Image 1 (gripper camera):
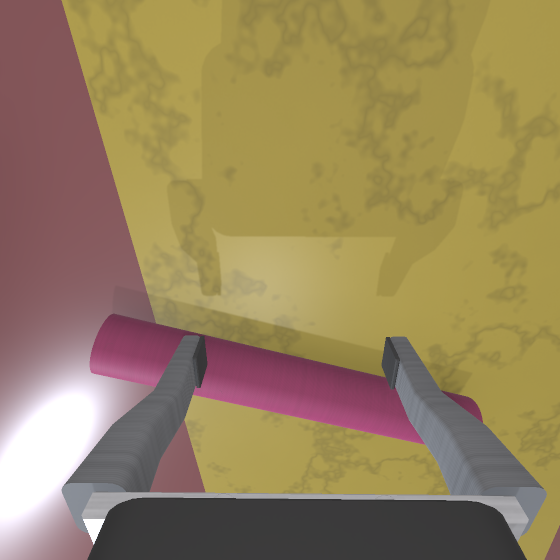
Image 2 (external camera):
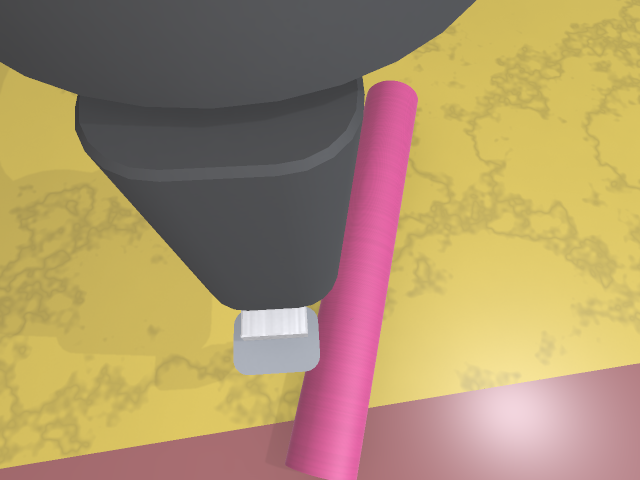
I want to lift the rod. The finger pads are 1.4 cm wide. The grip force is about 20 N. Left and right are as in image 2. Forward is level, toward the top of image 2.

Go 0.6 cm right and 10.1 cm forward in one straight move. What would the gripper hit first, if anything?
Nothing
